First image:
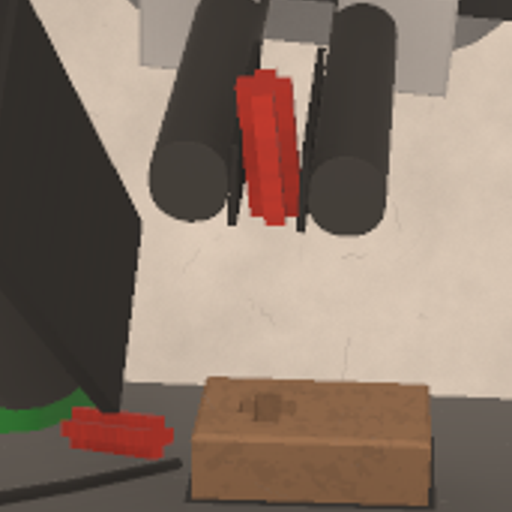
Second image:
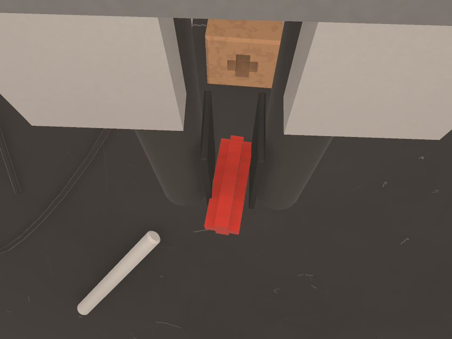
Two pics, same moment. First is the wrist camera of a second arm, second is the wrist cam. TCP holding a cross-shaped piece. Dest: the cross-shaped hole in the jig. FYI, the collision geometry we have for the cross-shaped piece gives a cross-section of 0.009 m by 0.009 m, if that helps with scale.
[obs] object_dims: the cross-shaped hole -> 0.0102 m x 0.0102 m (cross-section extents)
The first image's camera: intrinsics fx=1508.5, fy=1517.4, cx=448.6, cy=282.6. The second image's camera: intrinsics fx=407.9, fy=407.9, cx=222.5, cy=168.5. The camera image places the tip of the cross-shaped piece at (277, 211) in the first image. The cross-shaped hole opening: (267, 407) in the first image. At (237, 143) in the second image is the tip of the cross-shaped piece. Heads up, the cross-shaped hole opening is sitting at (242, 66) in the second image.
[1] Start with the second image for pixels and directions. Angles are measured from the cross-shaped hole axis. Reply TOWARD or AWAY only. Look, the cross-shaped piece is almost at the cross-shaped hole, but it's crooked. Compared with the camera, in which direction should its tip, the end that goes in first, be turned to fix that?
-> AWAY

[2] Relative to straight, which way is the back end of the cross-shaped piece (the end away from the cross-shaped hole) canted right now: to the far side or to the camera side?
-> Far side

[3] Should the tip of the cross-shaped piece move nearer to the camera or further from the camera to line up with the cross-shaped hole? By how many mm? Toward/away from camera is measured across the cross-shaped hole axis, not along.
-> further, 5.8 mm

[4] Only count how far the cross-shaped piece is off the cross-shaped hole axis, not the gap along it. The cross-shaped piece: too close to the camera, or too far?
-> Too close

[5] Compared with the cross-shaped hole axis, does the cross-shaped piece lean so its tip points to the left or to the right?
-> right
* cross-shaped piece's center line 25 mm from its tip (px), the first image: (263, 82)
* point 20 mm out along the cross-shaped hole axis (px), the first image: (267, 307)
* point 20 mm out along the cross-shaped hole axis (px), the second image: (237, 112)
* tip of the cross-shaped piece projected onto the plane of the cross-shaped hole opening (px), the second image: (246, 53)
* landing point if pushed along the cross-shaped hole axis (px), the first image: (276, 390)
